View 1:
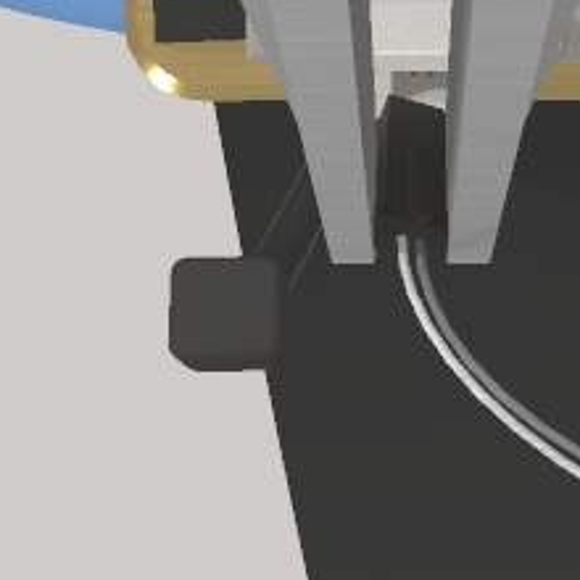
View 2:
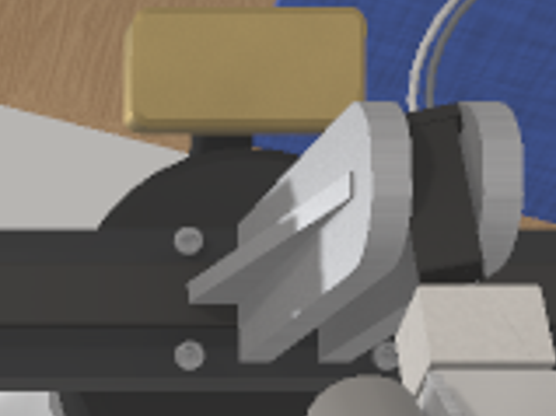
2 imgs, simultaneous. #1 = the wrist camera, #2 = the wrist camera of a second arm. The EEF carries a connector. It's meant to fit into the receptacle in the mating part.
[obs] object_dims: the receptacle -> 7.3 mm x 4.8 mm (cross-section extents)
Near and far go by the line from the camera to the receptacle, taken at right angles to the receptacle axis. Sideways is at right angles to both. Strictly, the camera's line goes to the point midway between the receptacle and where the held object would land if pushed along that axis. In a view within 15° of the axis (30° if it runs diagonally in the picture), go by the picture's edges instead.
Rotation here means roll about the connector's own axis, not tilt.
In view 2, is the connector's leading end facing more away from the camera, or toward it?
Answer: toward
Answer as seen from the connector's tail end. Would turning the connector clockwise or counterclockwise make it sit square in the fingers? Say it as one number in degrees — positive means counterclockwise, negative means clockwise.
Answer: 19
